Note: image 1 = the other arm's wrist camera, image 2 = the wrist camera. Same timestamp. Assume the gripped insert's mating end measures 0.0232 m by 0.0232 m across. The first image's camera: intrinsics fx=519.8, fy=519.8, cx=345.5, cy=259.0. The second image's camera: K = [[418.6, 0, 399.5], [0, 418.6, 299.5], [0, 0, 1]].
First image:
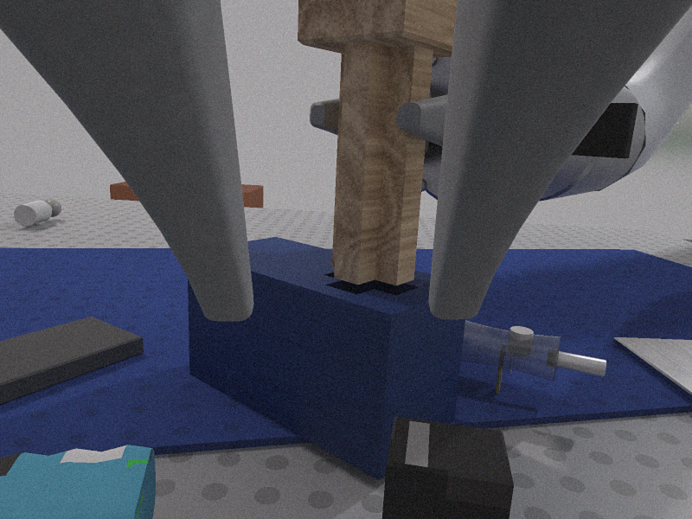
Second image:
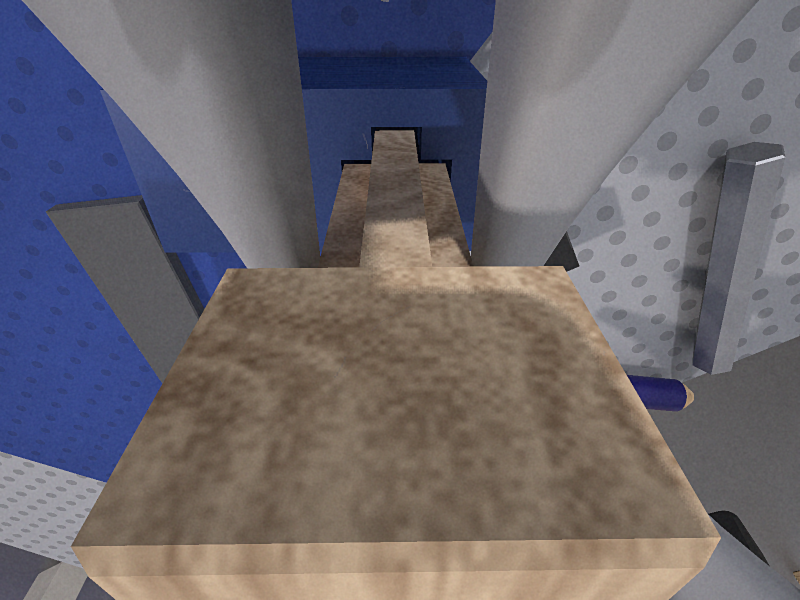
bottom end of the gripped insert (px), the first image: (371,273)
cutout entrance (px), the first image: (370,280)
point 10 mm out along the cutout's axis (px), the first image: (372,246)
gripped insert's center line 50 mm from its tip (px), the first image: (383,92)
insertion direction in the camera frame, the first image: [-0.05, 0.97, 0.24]
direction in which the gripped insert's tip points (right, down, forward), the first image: [-0.05, 0.97, 0.24]
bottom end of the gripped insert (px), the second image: (394,181)
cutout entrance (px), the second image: (396,183)
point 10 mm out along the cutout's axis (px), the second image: (396,200)
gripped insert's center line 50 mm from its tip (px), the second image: (396,318)
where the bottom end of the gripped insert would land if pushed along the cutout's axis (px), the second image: (394,178)
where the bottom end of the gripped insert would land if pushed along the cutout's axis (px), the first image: (371,279)
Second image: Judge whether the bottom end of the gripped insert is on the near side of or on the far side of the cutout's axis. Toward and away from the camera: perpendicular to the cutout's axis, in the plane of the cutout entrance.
near side
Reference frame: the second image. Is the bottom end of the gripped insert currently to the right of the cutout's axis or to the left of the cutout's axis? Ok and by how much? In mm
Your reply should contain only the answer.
left, 0.4 mm
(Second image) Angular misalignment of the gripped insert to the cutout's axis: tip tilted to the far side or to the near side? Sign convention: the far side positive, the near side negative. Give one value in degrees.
0
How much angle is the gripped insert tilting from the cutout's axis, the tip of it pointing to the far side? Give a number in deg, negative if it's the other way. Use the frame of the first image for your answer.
0
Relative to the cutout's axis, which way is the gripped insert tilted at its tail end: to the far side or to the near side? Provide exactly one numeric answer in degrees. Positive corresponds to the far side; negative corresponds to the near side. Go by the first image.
0
